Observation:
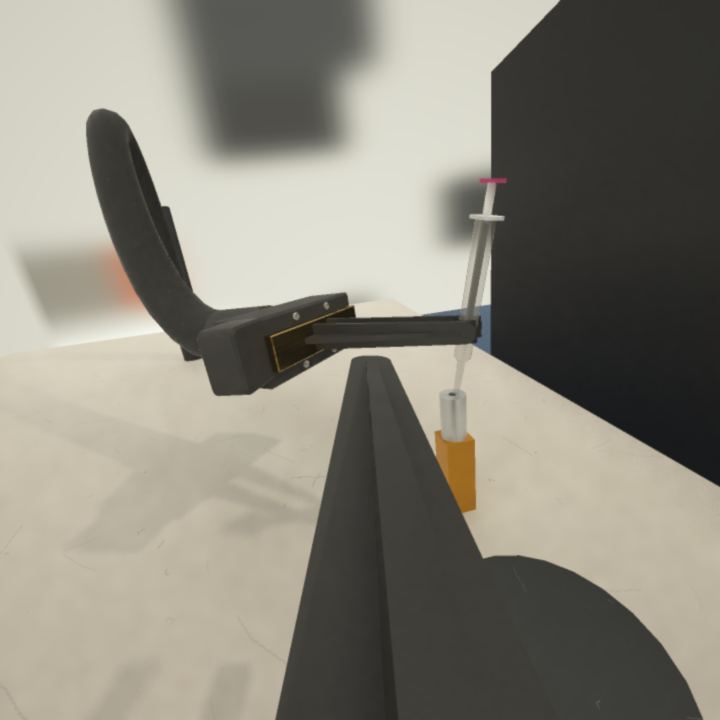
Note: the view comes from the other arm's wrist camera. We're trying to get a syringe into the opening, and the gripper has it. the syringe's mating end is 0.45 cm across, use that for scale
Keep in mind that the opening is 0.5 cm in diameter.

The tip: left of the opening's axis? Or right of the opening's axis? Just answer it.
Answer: Right
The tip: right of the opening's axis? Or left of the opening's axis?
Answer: Right
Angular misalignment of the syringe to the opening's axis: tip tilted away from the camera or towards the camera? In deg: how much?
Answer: Away, 6 deg
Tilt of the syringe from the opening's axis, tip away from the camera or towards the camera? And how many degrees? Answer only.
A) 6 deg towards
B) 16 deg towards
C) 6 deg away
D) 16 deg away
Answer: C
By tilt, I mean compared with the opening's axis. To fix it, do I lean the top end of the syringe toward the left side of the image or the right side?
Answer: Left side
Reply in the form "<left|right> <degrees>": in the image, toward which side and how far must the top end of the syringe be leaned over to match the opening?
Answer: left 10
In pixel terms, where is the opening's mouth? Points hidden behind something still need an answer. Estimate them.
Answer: (452, 394)
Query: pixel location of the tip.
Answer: (456, 393)
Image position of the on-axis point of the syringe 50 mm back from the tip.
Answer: (469, 313)
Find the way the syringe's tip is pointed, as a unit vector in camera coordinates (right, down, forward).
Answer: [-0.01, 0.89, 0.45]
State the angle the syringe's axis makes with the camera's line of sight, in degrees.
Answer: 59 deg
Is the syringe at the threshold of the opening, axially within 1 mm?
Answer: Yes
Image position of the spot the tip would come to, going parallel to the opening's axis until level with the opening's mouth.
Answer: (456, 393)
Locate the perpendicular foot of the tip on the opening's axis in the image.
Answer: (452, 393)
